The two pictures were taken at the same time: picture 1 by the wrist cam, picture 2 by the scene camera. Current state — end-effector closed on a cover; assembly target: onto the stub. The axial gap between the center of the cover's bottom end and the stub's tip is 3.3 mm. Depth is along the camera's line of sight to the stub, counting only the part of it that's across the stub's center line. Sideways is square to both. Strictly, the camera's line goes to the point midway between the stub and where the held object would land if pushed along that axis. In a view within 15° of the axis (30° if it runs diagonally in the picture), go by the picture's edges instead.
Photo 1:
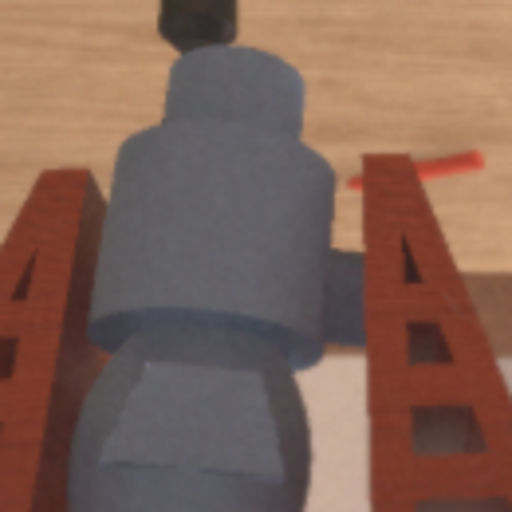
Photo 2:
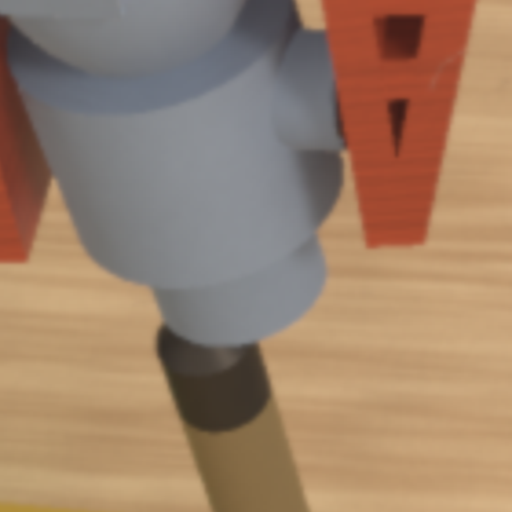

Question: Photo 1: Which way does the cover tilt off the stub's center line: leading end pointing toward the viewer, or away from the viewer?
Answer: away
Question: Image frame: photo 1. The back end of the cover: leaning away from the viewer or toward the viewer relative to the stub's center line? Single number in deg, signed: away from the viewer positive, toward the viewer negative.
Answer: -5
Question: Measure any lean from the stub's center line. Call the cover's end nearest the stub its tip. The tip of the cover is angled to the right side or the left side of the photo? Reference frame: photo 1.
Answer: It is angled to the right side.
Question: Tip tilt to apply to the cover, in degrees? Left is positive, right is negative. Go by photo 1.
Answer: +5°
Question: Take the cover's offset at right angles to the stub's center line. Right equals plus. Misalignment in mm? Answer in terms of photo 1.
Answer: 3.6 mm
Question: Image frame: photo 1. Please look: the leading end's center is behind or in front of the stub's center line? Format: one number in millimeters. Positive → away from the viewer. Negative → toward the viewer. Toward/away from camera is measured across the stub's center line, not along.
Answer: -0.8
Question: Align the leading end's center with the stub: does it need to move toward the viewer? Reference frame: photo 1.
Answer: no
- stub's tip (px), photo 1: [197, 49]
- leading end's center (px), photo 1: [238, 80]
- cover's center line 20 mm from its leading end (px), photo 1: [212, 299]
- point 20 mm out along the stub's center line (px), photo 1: [189, 269]
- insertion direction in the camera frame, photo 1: [-0.01, -0.95, 0.30]
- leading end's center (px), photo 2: [243, 287]
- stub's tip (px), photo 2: [199, 322]
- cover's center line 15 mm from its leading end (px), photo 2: [186, 125]
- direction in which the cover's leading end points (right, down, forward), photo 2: [0.11, 0.70, 0.71]
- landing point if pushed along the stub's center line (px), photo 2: [252, 317]
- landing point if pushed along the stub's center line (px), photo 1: [239, 46]
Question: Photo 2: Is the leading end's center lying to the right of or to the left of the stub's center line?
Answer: right
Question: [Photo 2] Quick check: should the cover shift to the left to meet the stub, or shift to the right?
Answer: It should shift to the left.
